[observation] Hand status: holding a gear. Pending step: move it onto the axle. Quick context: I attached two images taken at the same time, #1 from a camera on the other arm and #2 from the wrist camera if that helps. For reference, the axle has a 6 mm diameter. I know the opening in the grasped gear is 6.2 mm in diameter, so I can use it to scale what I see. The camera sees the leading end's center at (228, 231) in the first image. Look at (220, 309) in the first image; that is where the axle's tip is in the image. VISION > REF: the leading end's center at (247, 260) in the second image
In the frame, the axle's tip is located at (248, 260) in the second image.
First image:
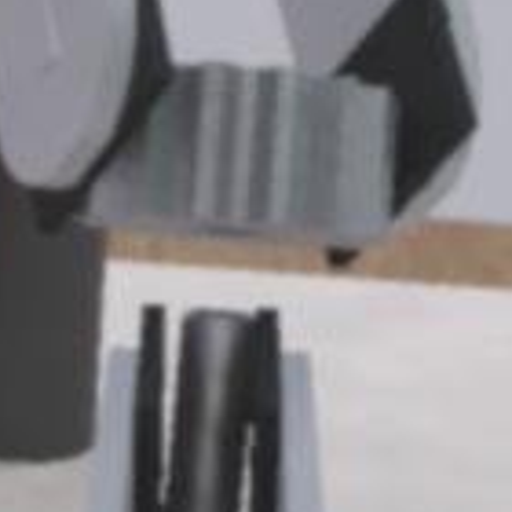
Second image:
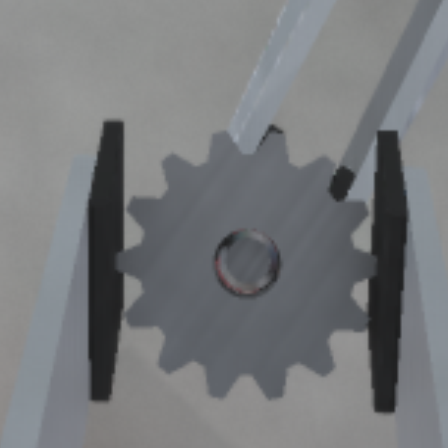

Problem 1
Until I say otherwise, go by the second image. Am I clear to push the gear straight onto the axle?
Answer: Yes. It's lined up and straight, so slide it straight on.
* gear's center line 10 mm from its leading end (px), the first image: (239, 102)
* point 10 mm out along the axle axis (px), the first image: (232, 179)
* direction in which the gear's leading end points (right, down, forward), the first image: [-0.08, 0.98, -0.16]
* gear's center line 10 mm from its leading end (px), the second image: (247, 263)
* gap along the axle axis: 6.0 mm
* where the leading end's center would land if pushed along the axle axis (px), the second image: (247, 260)
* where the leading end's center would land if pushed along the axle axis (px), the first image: (221, 309)

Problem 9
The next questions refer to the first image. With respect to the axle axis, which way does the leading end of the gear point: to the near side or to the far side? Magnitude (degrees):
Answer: 1 degree to the near side
